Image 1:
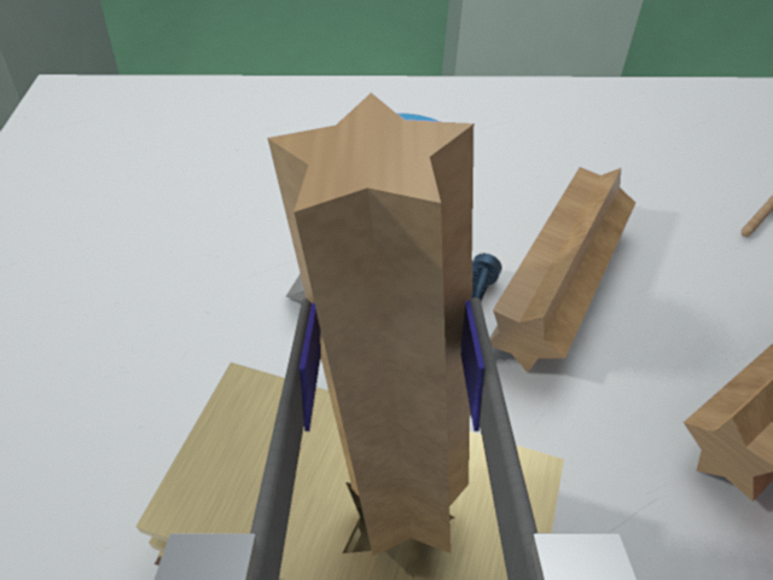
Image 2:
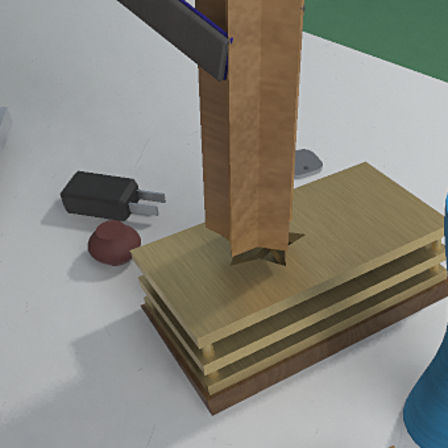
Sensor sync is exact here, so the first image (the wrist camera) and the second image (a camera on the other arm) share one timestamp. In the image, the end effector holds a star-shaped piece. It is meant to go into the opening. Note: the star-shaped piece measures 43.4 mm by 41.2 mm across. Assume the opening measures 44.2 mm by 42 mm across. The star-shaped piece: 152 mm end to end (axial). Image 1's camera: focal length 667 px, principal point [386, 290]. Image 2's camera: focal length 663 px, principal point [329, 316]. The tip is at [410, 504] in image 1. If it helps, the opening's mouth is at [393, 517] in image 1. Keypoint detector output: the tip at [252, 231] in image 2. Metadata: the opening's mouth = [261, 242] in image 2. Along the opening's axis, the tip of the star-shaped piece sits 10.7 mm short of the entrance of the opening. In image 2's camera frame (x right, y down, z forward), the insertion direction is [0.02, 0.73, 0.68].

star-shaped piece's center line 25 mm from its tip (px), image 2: [252, 187]

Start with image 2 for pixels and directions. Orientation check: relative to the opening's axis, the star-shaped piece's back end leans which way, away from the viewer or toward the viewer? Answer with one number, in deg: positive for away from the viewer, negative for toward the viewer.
0
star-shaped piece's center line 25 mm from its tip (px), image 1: [406, 469]
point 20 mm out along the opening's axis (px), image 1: [394, 495]
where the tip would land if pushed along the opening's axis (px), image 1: [409, 515]

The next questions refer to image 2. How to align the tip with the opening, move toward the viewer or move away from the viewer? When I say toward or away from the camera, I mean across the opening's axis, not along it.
away

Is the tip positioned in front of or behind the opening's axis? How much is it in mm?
5 mm in front

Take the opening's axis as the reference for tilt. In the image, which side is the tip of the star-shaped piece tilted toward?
Left

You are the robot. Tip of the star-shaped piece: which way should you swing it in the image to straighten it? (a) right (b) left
a

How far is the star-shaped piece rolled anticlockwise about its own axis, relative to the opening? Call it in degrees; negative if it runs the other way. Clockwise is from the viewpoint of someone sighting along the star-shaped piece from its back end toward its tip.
18

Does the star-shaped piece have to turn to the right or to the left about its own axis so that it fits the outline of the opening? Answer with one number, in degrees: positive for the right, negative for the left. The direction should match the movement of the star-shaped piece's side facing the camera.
-18
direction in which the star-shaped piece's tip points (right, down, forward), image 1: [0.08, 0.70, 0.71]
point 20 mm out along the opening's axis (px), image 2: [258, 209]
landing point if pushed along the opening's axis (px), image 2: [254, 249]

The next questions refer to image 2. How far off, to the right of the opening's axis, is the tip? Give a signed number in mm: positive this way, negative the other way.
-4
